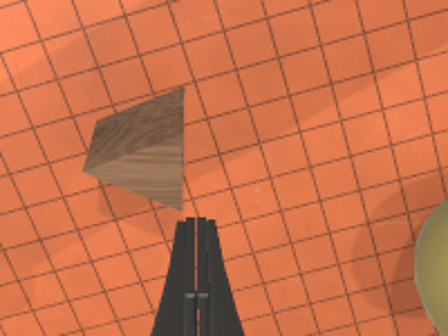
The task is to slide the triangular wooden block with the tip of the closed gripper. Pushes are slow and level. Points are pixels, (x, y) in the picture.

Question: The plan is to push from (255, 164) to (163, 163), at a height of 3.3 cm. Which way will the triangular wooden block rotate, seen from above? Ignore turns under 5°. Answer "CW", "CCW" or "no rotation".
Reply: no rotation

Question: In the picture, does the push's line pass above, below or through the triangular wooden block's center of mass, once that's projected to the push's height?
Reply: Through it

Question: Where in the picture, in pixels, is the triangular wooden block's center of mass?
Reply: (152, 145)

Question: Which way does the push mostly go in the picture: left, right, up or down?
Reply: left
